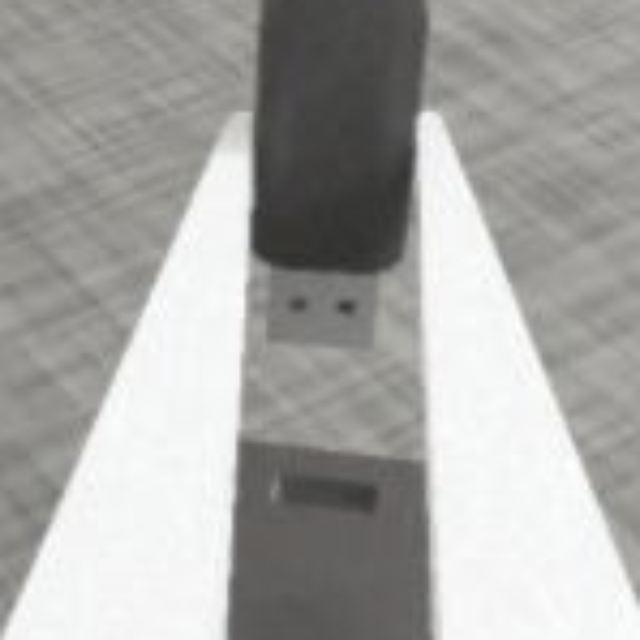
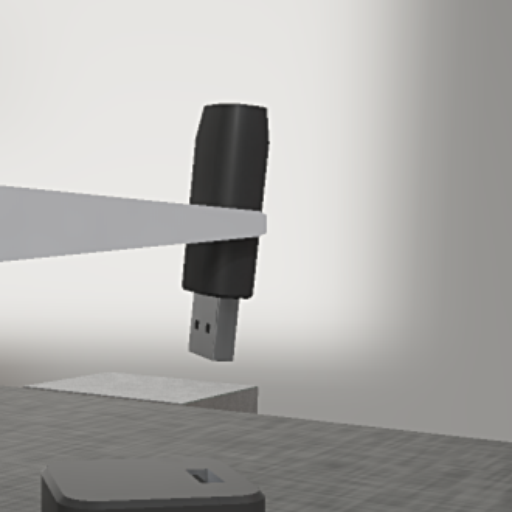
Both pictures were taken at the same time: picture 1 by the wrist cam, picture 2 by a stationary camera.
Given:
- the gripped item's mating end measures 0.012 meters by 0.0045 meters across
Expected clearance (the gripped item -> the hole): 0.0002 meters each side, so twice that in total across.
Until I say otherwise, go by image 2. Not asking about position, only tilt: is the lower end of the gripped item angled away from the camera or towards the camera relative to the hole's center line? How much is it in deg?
away, 1 degree
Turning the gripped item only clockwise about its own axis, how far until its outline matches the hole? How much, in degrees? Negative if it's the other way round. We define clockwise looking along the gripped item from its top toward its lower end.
8
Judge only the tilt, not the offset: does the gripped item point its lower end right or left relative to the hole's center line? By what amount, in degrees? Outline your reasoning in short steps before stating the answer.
Lower end at x=210, y=356
30 mm back along its center line: x=226, y=197
If it were straight, that would be at x=214, y=196
The difference has a component of 11.9 px right
At about 5.35 px/mm, that's 11.9 / 5.35 = 2.2 mm
Its top leans asin(2.2 / 30) = 4° that way, so its lower end points left
Final answer: left, 4 degrees
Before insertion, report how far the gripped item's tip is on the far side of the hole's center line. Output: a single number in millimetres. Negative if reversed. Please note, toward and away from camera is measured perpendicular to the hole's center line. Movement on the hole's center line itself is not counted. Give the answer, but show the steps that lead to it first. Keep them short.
Image 2: lower end at x=210, y=356, hole at x=204, y=475
Image 1: lower end at x=319, y=335, hole at x=325, y=492
Let g be the gap along the axis, d the offset away from image 2's camera, and s the offset to the right in image 2
s ≈ 0.5 mm
In image 2 it looks 23.0 mm out along the axis: 0.98 g + 0.22 d = 23.0
In image 1 it looks -0.9 mm across the axis (right is positive): -0.91 d + 0.41 s = -0.9
Solving: g = 23.2 mm, d = 1.2 mm
Final answer: 1.2
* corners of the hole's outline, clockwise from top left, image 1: x=277, y=472, x=380, y=485, x=374, y=513, x=269, y=500
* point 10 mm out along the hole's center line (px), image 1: x=326, y=430
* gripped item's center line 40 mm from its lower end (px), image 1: x=344, y=16
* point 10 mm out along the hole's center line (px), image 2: x=205, y=425
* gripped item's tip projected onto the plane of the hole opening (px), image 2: x=207, y=474
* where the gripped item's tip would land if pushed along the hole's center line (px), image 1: x=317, y=487
